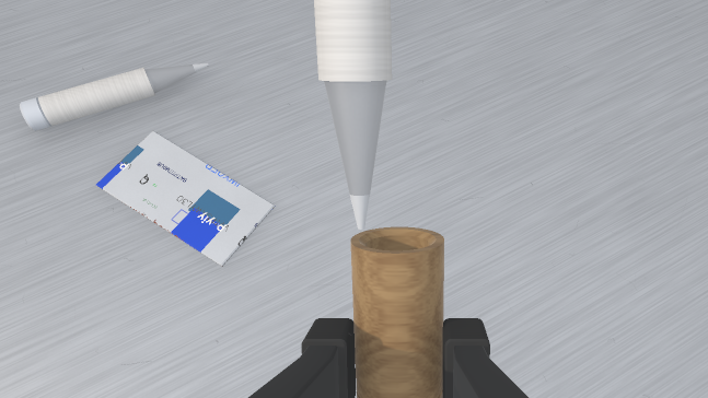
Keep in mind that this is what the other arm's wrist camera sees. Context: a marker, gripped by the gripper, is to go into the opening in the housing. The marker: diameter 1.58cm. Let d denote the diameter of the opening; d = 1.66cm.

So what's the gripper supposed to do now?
Shift the marker 8.7 mm right and 9.3 mm away from the camera. Then slide it straight in.
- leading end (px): (361, 228)
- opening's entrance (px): (397, 239)
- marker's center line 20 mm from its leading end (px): (357, 142)
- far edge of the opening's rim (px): (396, 230)
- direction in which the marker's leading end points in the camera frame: [0.00, 0.94, 0.33]
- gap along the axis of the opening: 5.5 mm
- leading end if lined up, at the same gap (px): (397, 217)
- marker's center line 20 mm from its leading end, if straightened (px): (358, 142)
